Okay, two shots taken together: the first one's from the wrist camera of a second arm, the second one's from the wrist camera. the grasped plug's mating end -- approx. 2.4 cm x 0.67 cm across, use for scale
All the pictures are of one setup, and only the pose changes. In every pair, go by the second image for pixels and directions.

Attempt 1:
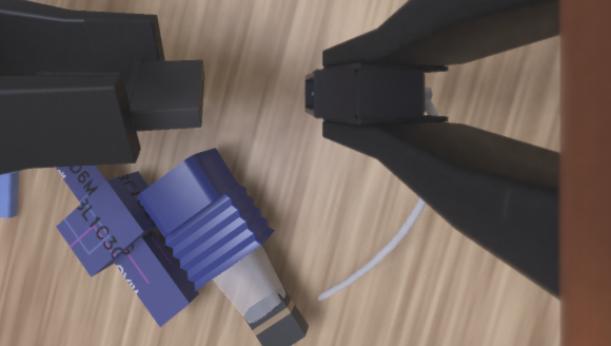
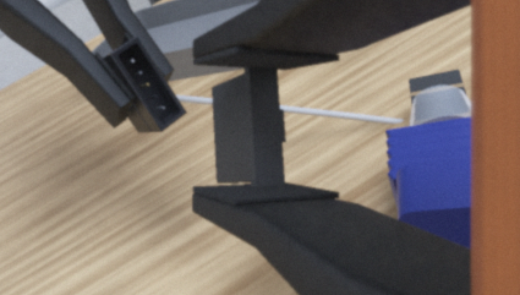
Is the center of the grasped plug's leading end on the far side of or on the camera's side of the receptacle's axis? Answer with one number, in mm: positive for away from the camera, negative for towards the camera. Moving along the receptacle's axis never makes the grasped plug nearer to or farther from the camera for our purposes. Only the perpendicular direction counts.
7.5
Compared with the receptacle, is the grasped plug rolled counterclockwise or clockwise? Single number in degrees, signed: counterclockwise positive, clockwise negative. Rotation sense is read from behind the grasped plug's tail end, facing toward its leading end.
-35.4
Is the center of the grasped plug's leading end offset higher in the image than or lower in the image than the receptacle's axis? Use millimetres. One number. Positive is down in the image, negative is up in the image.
16.2

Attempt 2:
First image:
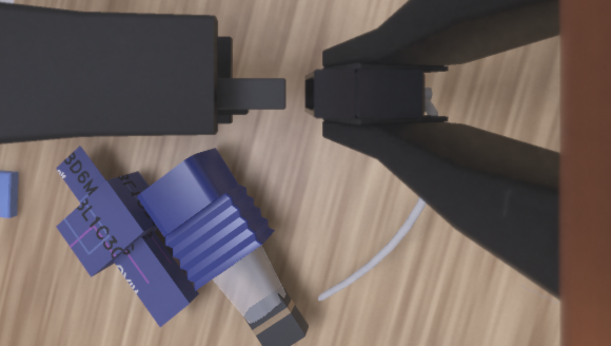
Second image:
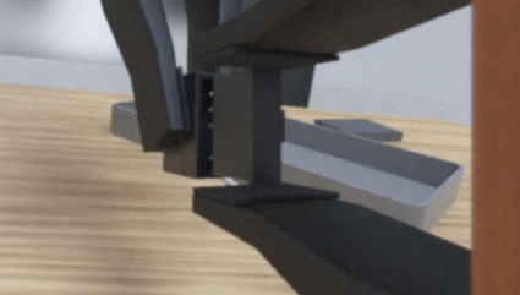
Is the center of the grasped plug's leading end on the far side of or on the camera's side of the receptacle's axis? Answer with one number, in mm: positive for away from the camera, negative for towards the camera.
0.0
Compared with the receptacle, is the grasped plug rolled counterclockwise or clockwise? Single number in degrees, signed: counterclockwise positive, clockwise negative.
0.0
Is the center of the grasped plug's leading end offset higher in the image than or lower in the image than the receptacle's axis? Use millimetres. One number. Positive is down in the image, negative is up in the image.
0.0
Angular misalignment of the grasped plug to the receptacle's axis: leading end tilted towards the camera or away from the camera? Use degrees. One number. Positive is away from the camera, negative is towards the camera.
0.0

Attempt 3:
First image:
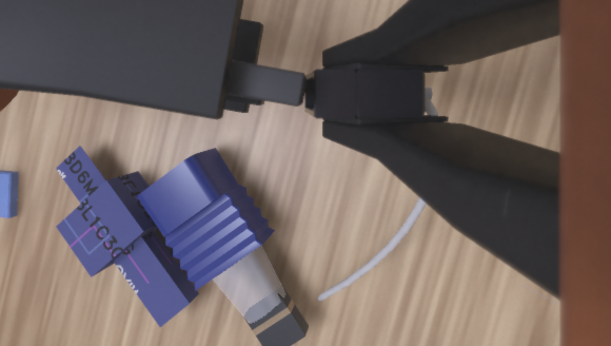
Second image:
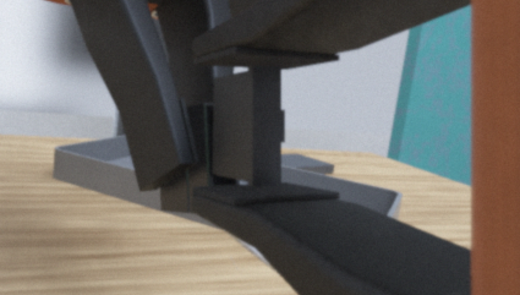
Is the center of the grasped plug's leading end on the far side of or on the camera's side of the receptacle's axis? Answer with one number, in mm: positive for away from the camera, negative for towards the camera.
0.0
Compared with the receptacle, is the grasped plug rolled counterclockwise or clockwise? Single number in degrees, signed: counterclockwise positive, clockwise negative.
0.0
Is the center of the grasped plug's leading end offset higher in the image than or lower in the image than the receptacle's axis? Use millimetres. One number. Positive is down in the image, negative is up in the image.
-8.0
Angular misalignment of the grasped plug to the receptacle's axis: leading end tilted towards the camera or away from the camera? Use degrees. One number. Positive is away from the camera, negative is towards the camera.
10.5

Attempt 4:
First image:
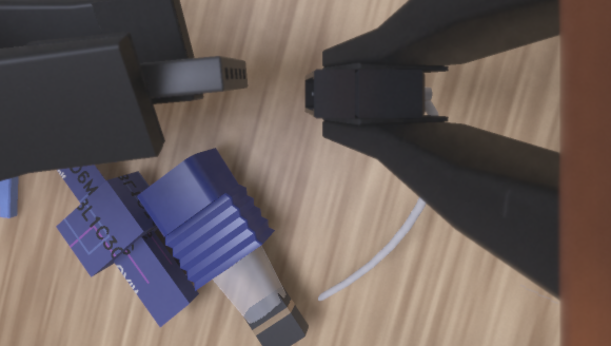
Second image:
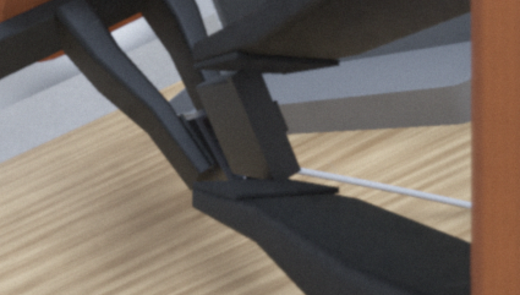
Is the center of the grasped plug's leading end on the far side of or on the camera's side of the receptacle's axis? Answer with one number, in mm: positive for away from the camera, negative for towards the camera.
-7.6
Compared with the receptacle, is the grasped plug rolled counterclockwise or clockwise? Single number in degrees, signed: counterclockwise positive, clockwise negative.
-2.1
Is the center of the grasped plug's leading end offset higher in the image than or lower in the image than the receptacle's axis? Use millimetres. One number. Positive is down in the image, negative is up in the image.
-7.3
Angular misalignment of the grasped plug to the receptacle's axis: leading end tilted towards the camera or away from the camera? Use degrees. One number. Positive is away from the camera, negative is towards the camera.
-7.7
